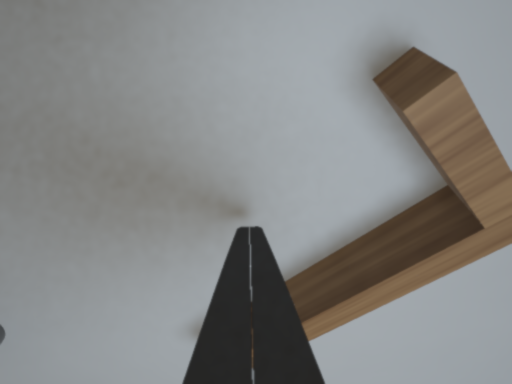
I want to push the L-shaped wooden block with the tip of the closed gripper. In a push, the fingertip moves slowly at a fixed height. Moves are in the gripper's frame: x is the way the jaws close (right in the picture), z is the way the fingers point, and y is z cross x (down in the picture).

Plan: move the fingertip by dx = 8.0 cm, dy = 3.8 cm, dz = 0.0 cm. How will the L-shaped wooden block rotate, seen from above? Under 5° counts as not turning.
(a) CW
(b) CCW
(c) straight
b

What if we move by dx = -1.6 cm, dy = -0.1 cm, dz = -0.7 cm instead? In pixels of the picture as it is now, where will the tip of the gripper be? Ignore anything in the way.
[207, 242]

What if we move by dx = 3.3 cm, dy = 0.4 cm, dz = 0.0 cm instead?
[331, 235]
